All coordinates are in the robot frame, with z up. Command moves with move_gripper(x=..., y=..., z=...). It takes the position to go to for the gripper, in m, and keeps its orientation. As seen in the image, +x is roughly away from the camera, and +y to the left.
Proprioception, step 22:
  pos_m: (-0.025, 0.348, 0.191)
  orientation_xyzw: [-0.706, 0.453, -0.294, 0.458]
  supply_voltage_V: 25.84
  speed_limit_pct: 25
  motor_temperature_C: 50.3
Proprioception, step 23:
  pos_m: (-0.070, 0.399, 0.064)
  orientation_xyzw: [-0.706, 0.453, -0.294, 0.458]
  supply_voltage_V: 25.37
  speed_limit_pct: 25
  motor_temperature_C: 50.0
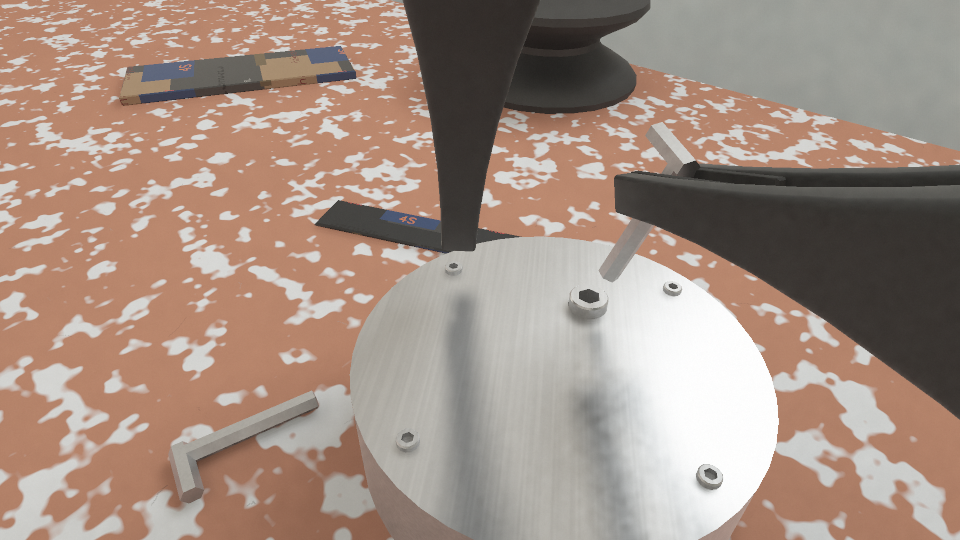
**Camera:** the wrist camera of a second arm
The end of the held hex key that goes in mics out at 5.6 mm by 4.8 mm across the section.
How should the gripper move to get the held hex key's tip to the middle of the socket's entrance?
move_gripper(x=-0.070, y=0.403, z=0.057)

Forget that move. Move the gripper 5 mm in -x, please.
move_gripper(x=-0.075, y=0.399, z=0.064)

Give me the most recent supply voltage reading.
25.37 V
